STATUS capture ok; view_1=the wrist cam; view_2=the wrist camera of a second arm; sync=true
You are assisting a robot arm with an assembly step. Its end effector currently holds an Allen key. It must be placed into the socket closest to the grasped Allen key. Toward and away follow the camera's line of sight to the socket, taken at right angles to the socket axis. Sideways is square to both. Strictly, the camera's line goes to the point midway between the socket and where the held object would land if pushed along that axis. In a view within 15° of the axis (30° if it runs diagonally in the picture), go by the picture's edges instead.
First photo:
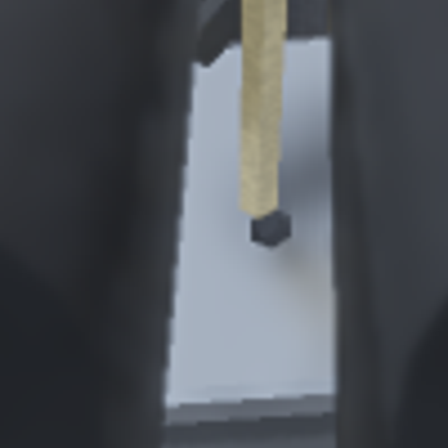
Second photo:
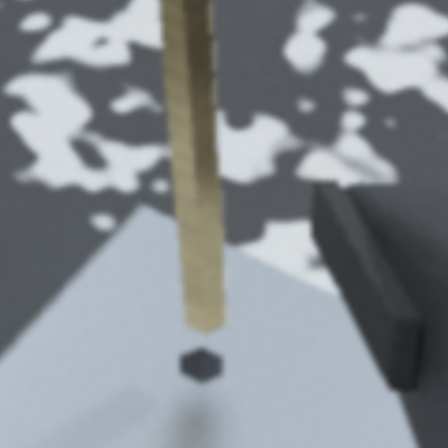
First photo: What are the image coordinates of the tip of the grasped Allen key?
(257,199)
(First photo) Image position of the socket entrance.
(271,228)
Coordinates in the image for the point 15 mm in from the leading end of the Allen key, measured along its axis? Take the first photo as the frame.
(261,107)
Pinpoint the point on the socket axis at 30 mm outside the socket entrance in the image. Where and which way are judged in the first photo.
(187,50)
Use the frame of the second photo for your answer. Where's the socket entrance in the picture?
(201,365)
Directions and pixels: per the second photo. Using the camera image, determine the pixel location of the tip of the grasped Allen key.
(206,316)
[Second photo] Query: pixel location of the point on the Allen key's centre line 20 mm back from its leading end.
(195,152)
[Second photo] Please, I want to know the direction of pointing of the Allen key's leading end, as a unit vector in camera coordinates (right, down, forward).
[0.08, 0.61, 0.79]
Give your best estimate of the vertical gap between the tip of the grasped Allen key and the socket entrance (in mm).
5 mm
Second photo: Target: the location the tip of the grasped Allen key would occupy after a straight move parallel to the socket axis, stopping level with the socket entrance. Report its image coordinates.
(202,365)
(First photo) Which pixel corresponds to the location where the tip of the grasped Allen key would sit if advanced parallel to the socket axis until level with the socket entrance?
(270,227)
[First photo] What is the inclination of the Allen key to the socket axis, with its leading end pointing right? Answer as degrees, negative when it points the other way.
-12
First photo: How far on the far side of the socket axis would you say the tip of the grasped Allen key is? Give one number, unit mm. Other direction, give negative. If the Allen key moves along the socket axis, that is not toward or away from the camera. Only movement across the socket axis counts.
0
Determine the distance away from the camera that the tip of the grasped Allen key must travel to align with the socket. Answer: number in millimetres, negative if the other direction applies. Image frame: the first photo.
0
